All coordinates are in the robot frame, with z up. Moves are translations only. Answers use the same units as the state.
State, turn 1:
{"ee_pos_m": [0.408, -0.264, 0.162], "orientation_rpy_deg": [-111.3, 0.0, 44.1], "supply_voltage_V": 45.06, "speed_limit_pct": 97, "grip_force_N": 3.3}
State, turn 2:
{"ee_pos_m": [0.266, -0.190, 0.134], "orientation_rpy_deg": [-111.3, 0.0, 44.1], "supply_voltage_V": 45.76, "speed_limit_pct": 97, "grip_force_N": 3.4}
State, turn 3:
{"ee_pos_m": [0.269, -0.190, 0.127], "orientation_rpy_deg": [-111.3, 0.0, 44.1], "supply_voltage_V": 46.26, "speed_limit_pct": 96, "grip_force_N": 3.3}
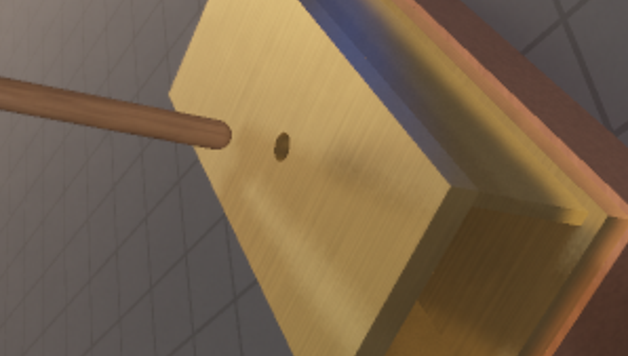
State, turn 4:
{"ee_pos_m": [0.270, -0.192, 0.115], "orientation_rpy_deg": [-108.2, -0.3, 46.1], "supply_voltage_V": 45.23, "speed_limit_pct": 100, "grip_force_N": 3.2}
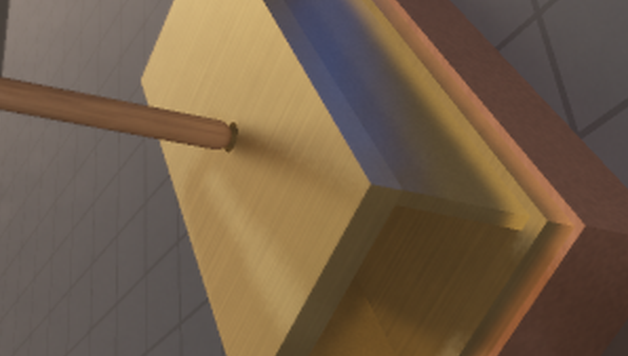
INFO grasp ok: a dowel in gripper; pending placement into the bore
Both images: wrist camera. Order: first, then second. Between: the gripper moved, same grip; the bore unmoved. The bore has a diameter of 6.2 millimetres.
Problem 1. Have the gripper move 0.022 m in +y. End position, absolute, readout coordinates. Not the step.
[0.270, -0.170, 0.115]
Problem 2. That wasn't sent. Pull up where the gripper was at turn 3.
[0.269, -0.190, 0.127]
